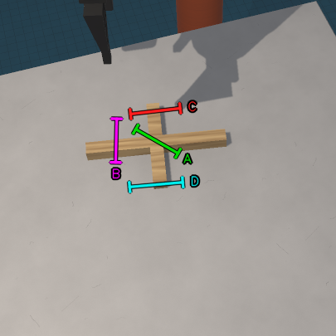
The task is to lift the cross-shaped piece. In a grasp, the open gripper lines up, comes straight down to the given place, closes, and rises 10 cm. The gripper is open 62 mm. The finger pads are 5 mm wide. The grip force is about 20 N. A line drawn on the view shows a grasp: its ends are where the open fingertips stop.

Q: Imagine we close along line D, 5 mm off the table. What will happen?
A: It's held firmly, and lifts cleanly.
